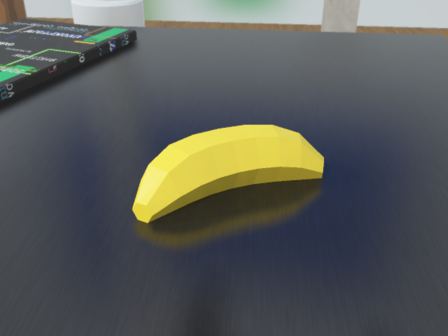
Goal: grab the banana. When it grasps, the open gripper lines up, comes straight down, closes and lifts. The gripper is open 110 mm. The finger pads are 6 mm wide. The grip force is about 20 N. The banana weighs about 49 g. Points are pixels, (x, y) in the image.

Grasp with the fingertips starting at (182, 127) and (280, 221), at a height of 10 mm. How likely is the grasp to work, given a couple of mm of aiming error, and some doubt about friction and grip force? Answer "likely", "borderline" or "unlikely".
likely
